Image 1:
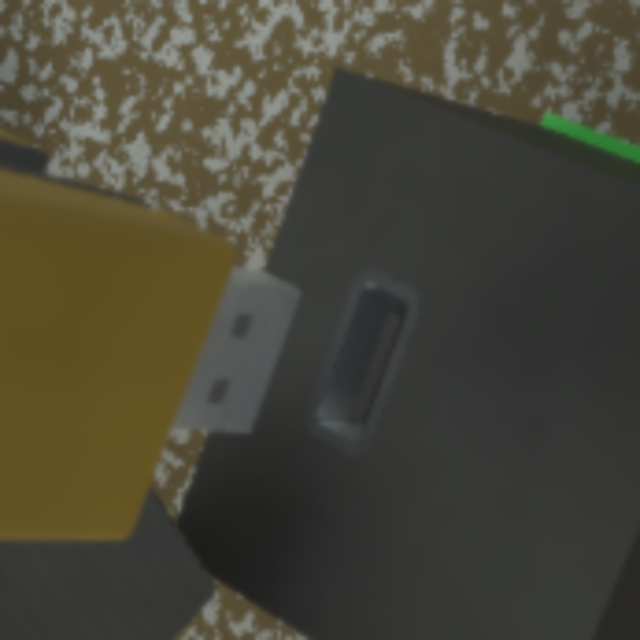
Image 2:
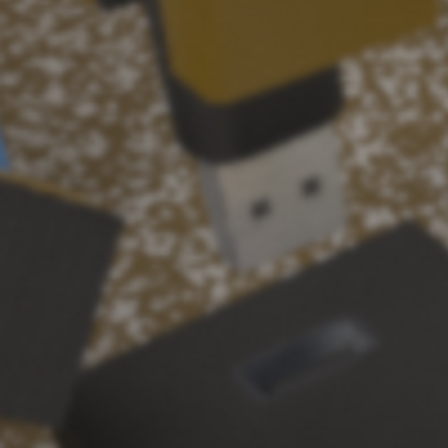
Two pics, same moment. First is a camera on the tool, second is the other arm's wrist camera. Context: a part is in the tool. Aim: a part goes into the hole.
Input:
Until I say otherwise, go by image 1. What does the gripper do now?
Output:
It's lined up and straight, so slide it straight in.
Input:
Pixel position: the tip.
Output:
(257, 353)
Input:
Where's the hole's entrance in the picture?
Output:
(362, 362)
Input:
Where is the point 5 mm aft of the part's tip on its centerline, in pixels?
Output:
(215, 348)
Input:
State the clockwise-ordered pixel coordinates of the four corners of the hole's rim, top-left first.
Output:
(366, 281), (411, 302), (358, 444), (315, 420)
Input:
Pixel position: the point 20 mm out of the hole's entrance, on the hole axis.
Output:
(204, 345)
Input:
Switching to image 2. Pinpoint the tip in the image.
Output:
(283, 240)
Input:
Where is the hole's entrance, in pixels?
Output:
(306, 357)
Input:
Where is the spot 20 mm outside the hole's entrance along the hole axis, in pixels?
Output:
(272, 181)
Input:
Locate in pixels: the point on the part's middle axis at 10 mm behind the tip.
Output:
(265, 144)
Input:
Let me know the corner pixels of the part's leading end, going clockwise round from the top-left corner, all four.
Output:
(216, 255), (325, 206), (350, 226), (240, 277)
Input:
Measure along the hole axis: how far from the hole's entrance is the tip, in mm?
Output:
13.8 mm
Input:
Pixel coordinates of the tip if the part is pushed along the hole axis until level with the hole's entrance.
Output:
(306, 359)
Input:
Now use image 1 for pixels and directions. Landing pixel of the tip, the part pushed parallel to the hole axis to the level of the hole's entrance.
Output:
(363, 364)
